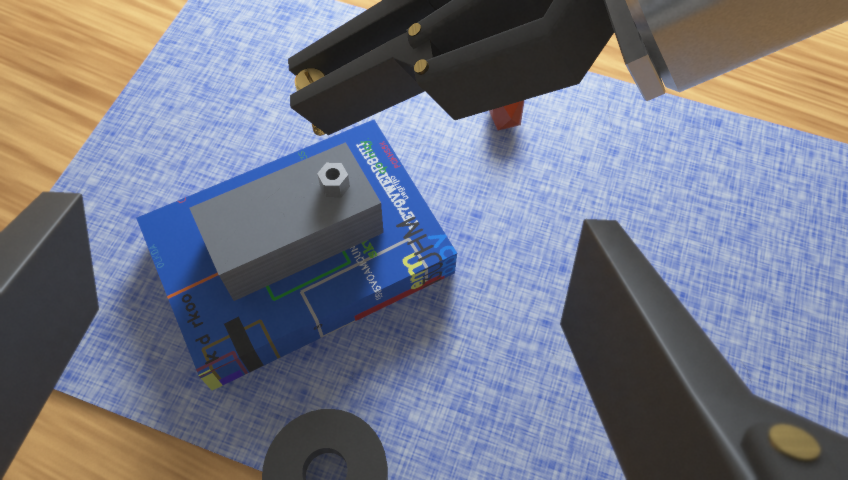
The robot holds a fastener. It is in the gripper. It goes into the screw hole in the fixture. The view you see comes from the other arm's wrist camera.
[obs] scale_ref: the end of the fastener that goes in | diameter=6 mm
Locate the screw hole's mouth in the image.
x=332, y=174
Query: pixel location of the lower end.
x=320, y=130
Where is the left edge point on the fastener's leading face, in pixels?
x=313, y=131
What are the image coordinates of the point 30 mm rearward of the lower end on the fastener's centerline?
x=310, y=82
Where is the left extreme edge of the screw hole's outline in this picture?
x=325, y=175
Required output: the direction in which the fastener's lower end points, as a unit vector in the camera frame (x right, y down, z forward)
[-0.02, 0.43, 0.90]
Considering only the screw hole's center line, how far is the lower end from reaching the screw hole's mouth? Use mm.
29 mm
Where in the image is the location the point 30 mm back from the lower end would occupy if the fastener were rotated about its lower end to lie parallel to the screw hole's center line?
x=310, y=79
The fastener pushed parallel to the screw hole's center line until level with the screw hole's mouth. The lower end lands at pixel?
x=328, y=171
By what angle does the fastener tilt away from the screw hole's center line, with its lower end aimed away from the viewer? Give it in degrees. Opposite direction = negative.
3
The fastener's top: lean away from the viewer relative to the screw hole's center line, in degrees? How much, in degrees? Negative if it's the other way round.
-3
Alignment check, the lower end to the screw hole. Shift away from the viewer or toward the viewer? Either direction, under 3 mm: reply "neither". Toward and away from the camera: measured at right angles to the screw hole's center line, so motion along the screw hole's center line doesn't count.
neither
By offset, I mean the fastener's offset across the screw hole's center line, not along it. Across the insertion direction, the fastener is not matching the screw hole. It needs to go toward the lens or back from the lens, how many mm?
Toward the lens, 2 mm.
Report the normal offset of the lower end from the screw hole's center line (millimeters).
2 mm
